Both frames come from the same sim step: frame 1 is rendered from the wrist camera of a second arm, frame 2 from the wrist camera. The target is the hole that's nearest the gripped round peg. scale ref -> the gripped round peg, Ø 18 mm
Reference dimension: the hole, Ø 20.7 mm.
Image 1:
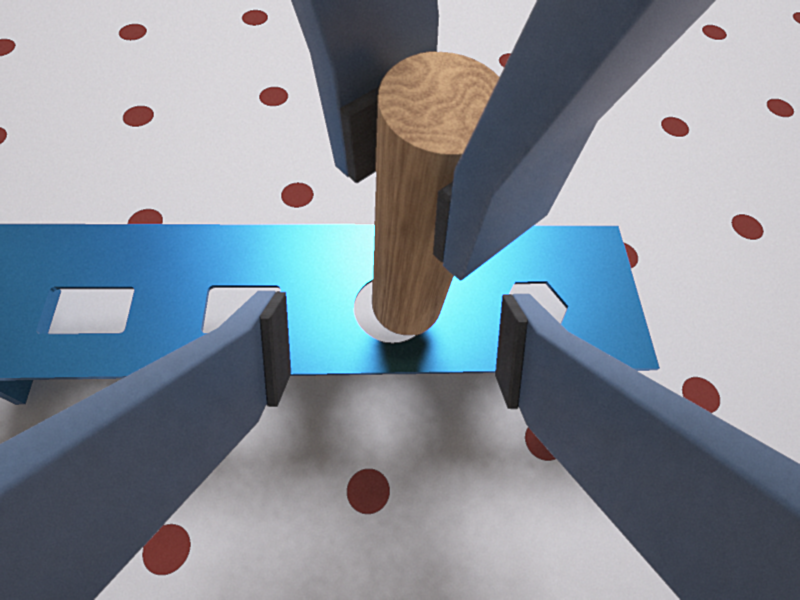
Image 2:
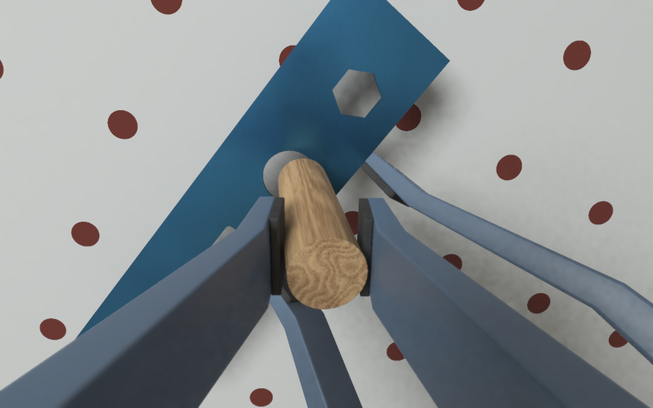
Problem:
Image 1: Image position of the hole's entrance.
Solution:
[391, 307]
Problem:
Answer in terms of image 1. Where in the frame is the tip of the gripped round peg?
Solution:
[407, 302]
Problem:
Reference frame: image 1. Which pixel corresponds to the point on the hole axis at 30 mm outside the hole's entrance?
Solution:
[396, 244]
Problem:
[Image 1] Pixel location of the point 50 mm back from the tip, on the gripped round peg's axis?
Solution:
[430, 179]
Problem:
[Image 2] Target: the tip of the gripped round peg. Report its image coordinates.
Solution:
[302, 182]
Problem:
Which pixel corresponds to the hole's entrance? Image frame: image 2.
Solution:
[289, 177]
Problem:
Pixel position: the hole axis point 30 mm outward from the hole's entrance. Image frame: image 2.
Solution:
[288, 201]
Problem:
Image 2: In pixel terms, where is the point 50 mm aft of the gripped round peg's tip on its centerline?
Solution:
[318, 241]
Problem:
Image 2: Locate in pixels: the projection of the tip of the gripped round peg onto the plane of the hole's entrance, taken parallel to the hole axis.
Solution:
[302, 175]
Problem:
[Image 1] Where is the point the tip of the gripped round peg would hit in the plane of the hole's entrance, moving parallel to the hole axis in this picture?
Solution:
[404, 318]
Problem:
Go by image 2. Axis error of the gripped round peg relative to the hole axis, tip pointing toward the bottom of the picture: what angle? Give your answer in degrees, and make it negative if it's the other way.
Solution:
-2
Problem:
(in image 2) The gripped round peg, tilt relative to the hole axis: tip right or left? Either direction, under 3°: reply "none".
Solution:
left
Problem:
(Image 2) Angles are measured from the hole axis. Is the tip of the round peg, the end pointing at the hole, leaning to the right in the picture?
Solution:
No
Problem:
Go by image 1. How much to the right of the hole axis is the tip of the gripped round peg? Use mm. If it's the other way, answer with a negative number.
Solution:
3.9
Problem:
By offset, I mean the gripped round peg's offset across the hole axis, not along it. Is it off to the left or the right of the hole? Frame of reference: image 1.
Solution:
right
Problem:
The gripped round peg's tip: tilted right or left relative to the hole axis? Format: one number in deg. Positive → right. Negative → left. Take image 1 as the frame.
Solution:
-1
